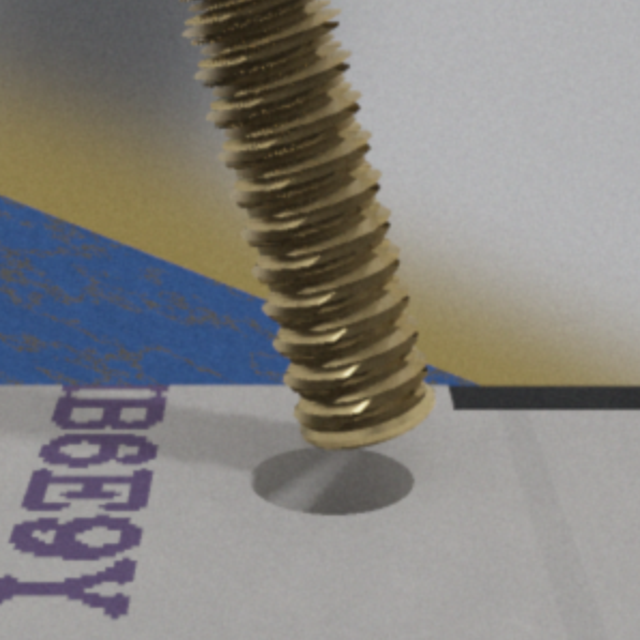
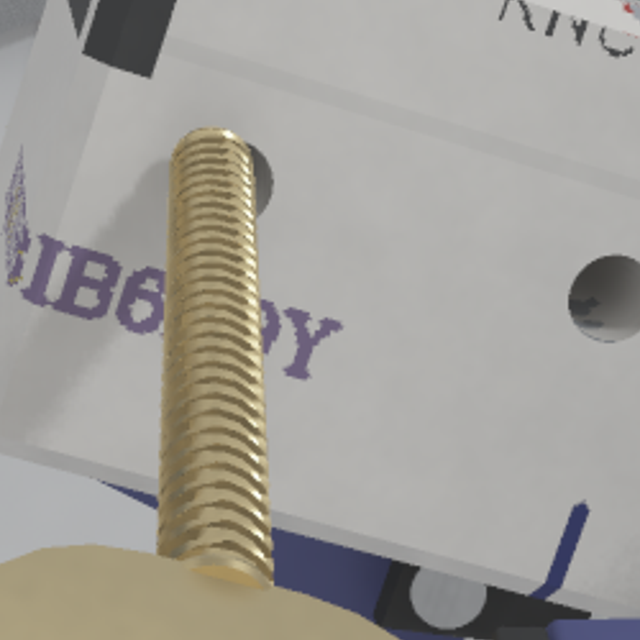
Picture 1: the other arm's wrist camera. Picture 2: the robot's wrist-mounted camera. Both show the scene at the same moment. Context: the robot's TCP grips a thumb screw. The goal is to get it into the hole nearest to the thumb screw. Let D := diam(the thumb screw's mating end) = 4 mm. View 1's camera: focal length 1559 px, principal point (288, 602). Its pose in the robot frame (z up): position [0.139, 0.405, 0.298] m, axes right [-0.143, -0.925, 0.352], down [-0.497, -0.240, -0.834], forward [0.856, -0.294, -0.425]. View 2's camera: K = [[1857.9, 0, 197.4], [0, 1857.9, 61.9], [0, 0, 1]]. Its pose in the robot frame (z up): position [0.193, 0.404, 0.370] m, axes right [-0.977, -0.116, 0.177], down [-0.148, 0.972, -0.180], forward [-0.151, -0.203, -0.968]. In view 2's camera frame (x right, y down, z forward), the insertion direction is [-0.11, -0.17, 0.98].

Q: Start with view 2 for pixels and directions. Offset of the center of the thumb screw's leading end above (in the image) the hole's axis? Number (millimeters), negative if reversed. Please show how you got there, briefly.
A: Tip at (211, 161), hole at (226, 184)
Gap along the axis ≈ 1.2 mm
Pushed straight in, it lands at (208, 156)
Its miss has a component of 28.7 px up in the image
Scale that way ≈ 20.41 px/mm
Offset = 28.7 / 20.41 = 1.4 mm
Final answer: +1.4
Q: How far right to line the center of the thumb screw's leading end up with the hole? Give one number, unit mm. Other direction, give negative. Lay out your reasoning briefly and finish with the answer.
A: Tip at (211, 161), hole at (226, 184)
Gap along the axis ≈ 1.2 mm
Pushed straight in, it lands at (208, 156)
Its miss has a component of 18.3 px left
Scale that way ≈ 20.8 px/mm
Offset = 18.3 / 20.8 = 0.9 mm
Final answer: +0.9
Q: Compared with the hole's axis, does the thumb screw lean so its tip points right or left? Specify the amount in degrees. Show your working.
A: Tip at (211, 161)
30 mm back along its center line: (214, 587)
If it were straight, that would be at (319, 376)
The difference has a component of 98.1 px left
At about 31.18 px/mm, that's 98.1 / 31.18 = 3.1 mm
Its tail end leans asin(3.1 / 30) = 6° that way, so its tip points right
Final answer: right, 6°
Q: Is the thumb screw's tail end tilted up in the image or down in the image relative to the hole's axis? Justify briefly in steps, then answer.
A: Tip at (211, 161)
30 mm back along its center line: (214, 587)
If it were straight, that would be at (319, 376)
The difference has a component of 220.6 px down in the image
At about 29.74 px/mm, that's 220.6 / 29.74 = 7.4 mm
Its tail end leans asin(7.4 / 30) = 14° that way, so its tip points up in the image
Final answer: down
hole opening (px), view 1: (331, 479)
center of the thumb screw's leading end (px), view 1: (369, 422)
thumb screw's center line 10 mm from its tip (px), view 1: (271, 58)
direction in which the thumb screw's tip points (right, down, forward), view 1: [0.27, 0.85, 0.45]
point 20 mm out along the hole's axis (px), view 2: (291, 310)
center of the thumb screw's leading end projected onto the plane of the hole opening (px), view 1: (368, 460)
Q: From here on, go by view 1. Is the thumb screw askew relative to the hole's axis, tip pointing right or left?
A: right
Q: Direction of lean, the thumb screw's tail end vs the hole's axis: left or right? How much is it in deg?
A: left, 16°
